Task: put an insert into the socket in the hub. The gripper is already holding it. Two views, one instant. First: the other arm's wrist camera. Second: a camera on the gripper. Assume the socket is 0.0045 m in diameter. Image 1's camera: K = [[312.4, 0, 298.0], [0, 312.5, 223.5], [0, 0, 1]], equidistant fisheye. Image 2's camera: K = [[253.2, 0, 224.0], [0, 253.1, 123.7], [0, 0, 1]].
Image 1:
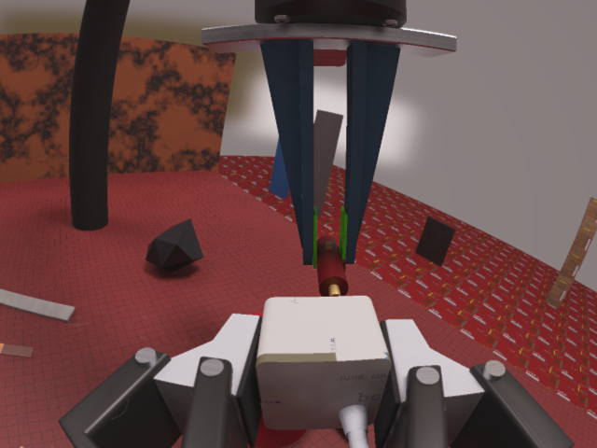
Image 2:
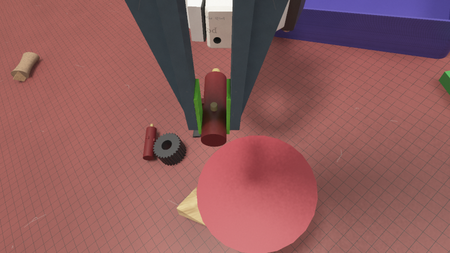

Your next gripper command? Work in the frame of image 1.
It's lined up and straight, so slide it straight in.
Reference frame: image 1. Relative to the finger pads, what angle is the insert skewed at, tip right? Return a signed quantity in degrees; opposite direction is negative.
0
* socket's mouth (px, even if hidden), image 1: (343, 346)
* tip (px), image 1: (335, 298)
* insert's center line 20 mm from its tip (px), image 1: (330, 269)
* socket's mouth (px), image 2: (217, 40)
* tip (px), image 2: (216, 70)
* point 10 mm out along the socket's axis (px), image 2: (216, 52)
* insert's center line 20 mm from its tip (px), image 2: (215, 101)
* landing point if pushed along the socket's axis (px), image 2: (216, 40)
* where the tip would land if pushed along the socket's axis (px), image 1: (343, 346)
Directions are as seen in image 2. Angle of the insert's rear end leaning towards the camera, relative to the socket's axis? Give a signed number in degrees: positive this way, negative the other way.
0
